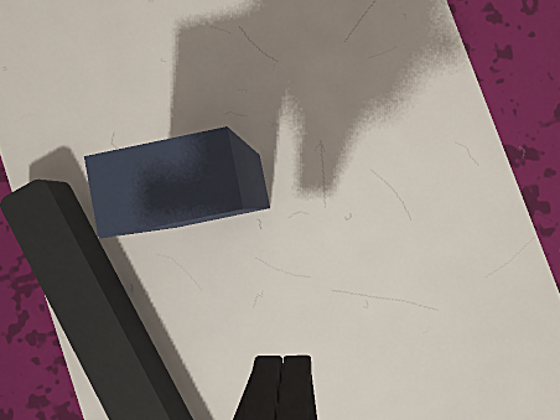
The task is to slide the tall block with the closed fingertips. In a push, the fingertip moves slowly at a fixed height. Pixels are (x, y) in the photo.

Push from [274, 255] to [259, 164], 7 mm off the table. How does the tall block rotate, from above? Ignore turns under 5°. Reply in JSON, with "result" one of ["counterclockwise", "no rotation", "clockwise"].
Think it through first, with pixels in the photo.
In the photo, it goes mostly up.
The center of mass is at [196, 187]. Projected to the push's height, it's at [214, 190].
The push's line passes right of the center of mass.
Pushing up, right of the center of mass, turns it counterclockwise.
Answer: {"result": "counterclockwise"}
